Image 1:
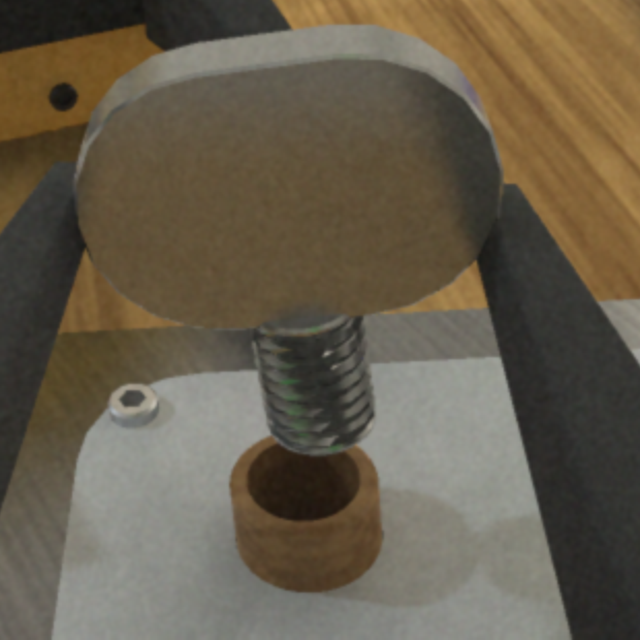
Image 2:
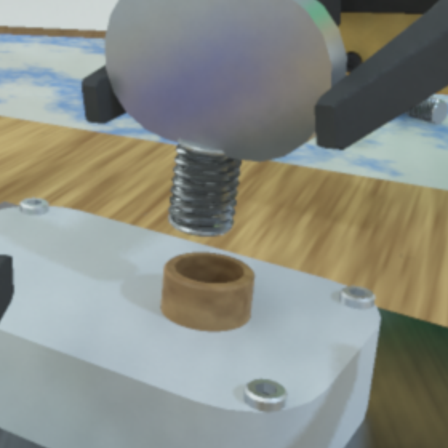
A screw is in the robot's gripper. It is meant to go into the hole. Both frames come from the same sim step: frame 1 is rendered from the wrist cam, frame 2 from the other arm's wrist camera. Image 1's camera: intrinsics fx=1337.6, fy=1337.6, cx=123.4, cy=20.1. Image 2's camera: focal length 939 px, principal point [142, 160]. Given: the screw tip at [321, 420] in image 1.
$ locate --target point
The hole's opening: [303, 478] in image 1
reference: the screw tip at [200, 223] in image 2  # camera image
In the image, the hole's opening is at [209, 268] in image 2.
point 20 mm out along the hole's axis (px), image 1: [286, 300]
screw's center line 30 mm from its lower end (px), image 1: [274, 125]
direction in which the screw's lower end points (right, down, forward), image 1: [0.18, 0.91, 0.37]
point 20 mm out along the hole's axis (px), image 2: [221, 139]
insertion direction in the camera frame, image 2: [-0.06, 0.95, 0.29]
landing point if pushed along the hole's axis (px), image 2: [196, 265]
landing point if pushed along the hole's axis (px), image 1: [326, 477]
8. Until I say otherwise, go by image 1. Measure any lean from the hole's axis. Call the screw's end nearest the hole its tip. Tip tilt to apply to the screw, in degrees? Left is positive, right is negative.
+3°
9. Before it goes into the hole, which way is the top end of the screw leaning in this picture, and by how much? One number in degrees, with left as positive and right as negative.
3°
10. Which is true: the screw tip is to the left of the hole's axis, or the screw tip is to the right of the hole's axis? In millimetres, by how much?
right, 2 mm
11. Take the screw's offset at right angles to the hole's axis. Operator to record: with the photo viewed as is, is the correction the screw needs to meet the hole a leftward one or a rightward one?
Leftward
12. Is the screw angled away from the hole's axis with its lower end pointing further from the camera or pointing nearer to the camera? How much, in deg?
nearer, 2°
